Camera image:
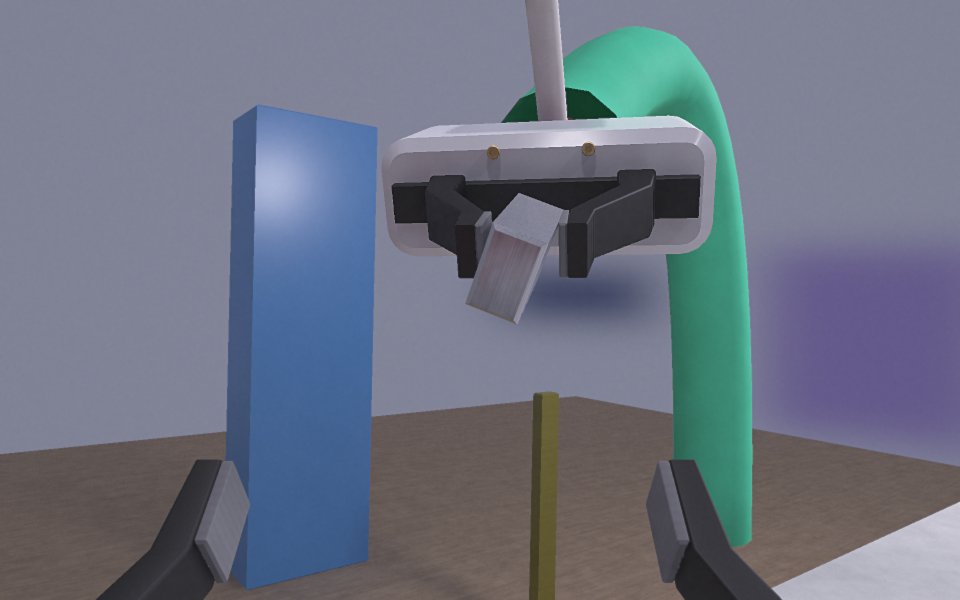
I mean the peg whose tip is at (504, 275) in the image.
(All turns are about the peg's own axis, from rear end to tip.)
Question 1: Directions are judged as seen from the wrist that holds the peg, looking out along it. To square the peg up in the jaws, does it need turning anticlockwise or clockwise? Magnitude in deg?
22° clockwise
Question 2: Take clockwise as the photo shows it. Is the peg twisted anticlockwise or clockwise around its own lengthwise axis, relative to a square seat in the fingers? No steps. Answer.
clockwise
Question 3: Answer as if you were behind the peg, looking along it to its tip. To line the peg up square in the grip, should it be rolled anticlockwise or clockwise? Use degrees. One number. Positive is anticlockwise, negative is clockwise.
-22
